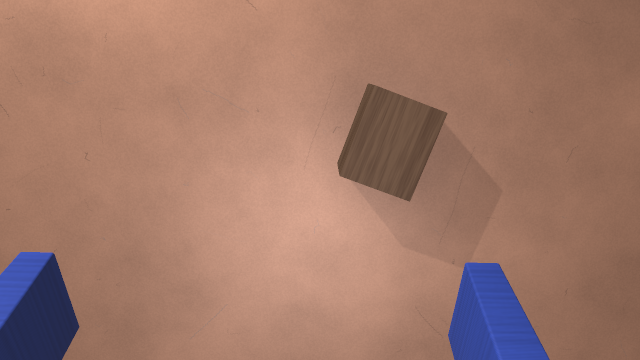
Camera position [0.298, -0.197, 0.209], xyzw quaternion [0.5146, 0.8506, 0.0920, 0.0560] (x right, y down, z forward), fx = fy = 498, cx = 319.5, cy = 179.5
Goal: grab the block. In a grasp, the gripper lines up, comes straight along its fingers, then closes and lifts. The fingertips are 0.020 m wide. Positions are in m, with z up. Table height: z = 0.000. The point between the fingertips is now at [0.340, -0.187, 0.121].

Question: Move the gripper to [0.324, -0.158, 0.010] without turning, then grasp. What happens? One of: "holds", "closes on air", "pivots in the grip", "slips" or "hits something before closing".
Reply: holds

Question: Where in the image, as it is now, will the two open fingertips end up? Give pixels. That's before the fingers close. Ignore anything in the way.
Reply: [283, 171] and [464, 175]

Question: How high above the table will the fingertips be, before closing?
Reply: 0.010 m
